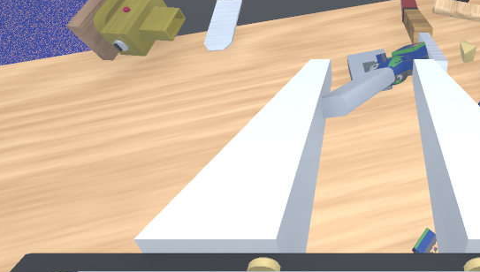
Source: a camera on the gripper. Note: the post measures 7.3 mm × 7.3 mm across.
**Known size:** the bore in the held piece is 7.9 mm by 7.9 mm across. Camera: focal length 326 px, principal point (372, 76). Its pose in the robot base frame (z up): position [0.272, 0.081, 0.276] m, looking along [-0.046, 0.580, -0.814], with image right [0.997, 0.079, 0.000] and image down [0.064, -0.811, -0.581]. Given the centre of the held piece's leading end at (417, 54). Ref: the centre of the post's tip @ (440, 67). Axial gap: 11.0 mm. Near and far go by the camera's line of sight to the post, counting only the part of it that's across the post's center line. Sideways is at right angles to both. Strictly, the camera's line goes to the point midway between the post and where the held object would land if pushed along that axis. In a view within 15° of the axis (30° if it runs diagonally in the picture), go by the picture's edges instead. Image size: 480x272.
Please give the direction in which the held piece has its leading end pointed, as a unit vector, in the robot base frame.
[0.43, 0.75, -0.51]
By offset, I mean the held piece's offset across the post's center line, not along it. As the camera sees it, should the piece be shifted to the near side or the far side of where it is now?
the far side
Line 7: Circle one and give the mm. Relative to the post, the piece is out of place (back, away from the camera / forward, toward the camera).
Forward, toward the camera, 16.6 mm
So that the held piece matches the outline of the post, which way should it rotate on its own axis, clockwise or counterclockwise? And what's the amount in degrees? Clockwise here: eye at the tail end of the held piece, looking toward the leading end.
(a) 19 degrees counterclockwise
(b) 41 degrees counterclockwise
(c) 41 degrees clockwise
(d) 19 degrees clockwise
d
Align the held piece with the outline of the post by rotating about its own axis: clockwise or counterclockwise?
Clockwise
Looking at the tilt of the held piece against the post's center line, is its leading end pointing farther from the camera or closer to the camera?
Farther
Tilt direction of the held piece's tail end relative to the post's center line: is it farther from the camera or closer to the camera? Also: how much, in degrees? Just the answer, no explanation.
Closer, 17 degrees
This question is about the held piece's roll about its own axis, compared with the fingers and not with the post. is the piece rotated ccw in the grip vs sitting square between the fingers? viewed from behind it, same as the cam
yes
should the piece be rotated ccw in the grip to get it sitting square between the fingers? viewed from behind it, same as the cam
no
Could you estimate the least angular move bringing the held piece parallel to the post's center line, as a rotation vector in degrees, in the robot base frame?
[1, 16, 24]
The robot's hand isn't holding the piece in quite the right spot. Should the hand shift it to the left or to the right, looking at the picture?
It should shift it to the right.
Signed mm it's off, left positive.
8.1 mm
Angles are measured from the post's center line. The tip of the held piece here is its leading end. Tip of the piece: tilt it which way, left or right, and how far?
24° to the left
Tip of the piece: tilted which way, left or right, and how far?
24° to the right
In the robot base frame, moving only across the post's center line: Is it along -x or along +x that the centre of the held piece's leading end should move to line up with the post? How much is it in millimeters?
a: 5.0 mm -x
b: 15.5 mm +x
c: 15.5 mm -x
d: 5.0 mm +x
b
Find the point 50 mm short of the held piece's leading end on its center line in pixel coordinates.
(368, 84)
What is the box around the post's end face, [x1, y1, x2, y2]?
[433, 60, 447, 73]
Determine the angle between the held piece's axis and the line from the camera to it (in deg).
26 degrees
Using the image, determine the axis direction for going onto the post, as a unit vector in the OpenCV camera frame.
[0.00, -0.36, 0.93]
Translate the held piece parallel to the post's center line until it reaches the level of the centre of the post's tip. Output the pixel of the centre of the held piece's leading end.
(414, 48)
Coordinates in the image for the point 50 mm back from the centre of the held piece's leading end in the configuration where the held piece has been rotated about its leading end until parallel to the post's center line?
(434, 95)
